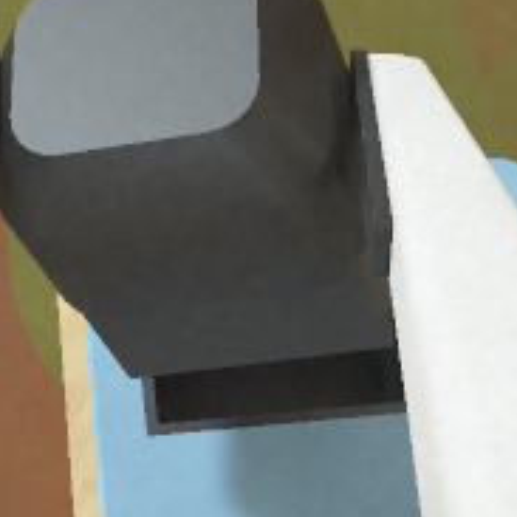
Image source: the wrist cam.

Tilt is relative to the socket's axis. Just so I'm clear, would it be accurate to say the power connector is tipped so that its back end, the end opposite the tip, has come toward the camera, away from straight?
Yes
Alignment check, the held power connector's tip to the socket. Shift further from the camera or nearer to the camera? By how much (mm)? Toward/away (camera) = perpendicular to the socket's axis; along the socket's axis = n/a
2 mm further
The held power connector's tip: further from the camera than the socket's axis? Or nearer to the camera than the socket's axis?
nearer
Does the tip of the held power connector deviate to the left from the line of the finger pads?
no
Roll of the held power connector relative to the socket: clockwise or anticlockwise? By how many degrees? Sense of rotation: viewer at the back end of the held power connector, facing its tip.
6° clockwise
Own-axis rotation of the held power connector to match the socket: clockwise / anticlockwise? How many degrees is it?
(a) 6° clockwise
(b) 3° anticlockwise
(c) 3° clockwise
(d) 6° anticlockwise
d
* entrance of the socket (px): (273, 334)
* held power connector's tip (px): (258, 281)
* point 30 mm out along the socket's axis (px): (289, 156)
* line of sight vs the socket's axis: 27°
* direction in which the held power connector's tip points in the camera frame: [0.28, 0.50, 0.82]
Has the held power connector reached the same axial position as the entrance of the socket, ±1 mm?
no
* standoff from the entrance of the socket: 14 mm
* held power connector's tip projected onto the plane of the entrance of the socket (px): (252, 355)
